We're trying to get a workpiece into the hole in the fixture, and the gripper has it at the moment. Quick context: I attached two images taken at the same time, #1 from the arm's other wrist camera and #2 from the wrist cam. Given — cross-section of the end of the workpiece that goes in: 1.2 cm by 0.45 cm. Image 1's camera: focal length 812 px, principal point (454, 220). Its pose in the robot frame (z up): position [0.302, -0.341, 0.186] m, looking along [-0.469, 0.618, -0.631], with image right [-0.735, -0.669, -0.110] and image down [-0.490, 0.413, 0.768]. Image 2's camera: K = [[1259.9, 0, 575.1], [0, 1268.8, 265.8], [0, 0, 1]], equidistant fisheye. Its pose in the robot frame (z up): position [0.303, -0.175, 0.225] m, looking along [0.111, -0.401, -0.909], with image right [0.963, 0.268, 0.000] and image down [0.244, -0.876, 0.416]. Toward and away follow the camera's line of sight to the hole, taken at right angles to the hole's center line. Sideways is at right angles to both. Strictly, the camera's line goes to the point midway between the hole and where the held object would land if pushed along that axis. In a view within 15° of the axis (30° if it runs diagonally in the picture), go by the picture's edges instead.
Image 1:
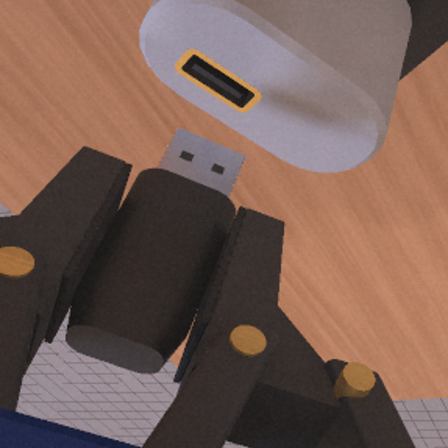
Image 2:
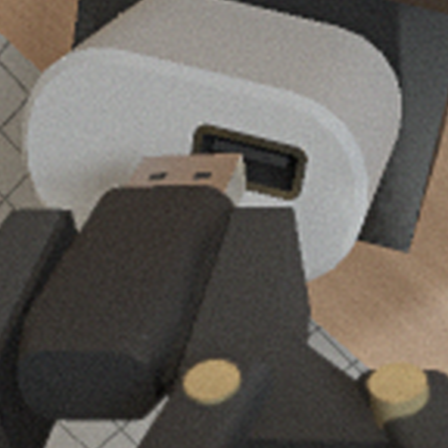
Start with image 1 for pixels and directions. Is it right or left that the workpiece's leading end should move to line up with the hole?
Left
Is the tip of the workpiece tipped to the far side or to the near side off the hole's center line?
Far side
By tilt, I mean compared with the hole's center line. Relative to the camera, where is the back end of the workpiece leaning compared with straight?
Toward the camera
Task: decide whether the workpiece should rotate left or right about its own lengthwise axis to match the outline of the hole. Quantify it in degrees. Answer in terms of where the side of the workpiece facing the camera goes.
Right, 16°
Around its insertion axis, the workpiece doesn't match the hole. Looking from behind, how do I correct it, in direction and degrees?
Clockwise by 16°
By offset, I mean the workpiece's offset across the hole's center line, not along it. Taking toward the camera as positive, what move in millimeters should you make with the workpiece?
3.3 mm
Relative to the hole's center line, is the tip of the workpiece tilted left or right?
Right
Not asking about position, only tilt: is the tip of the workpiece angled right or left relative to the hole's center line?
Right
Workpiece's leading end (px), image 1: (209, 149)
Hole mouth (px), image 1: (218, 81)
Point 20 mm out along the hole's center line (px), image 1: (182, 163)
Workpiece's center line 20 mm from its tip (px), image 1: (170, 233)
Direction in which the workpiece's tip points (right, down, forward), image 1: [0.09, -0.70, 0.71]
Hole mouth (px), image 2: (247, 162)
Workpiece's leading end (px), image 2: (194, 171)
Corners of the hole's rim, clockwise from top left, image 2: (203, 131), (299, 155), (291, 193), (196, 168)
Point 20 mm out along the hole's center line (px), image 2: (204, 225)
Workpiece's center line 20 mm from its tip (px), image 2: (149, 259)
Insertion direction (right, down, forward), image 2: [0.00, -0.42, 0.91]
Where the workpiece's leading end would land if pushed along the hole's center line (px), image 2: (222, 136)
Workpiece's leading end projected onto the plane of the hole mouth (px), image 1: (229, 100)
